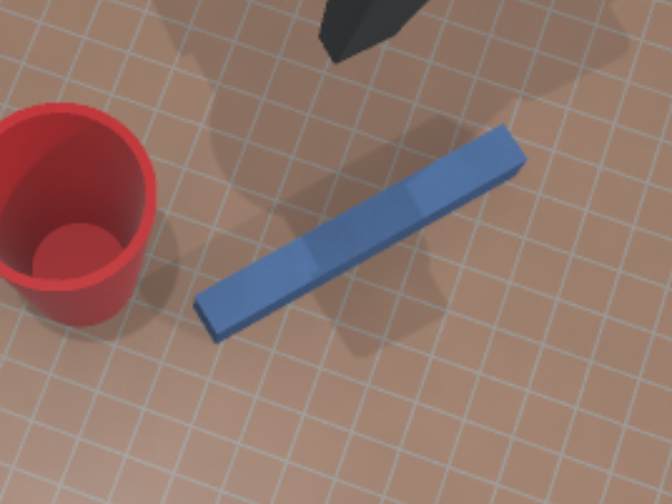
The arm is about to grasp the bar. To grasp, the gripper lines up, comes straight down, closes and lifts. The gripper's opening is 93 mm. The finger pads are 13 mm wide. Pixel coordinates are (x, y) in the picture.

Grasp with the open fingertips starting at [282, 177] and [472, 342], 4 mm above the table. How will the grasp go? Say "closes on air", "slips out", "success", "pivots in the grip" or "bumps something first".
success
